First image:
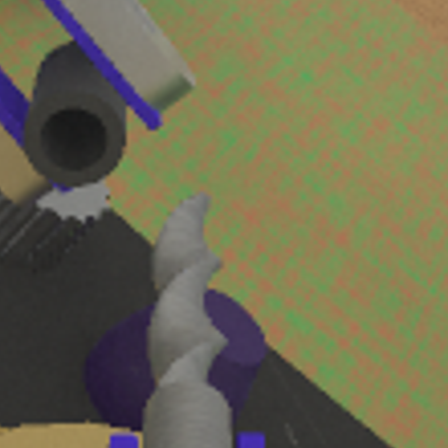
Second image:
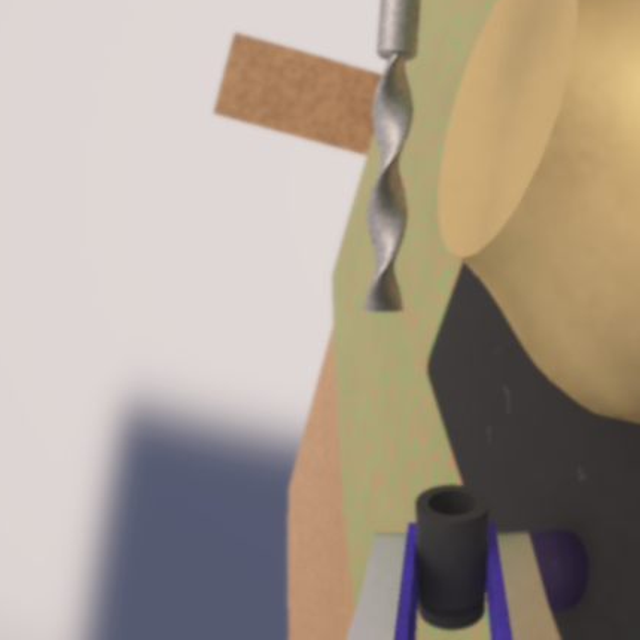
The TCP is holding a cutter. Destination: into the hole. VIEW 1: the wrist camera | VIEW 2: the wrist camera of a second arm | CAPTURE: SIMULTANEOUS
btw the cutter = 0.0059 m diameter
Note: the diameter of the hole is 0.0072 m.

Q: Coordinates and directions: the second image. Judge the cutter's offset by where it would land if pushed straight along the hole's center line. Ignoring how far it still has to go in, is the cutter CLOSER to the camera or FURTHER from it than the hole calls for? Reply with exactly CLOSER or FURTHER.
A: FURTHER
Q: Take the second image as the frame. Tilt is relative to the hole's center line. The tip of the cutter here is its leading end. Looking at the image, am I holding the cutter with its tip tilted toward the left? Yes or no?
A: Yes
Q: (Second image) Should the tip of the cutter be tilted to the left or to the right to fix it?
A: The tip should be tilted to the right.
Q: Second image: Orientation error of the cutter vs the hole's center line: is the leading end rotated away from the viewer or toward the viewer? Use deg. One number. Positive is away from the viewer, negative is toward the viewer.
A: -1
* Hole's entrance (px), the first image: (73, 139)
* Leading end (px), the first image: (187, 216)
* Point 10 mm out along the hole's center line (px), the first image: (69, 169)
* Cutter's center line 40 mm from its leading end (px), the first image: (187, 440)
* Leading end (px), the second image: (383, 309)
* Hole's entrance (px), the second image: (452, 502)
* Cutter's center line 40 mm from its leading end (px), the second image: (398, 31)
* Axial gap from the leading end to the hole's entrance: 28.8 mm
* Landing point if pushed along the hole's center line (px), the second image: (387, 483)
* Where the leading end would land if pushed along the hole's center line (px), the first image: (181, 123)
